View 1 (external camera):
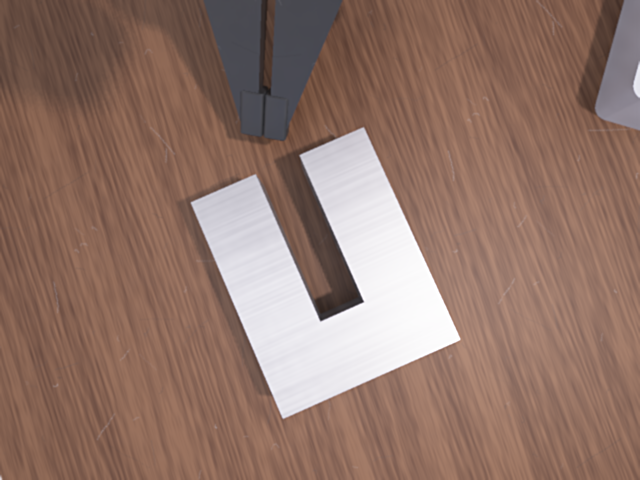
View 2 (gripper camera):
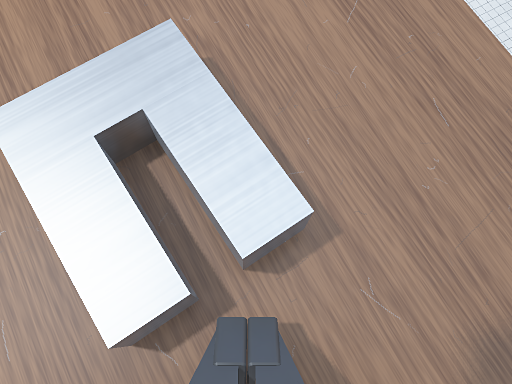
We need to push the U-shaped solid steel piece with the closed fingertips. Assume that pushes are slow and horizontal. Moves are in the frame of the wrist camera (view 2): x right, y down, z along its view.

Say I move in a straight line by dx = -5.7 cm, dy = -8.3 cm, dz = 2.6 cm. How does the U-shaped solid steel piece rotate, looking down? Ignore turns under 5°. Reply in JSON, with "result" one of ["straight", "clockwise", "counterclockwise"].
{"result": "straight"}
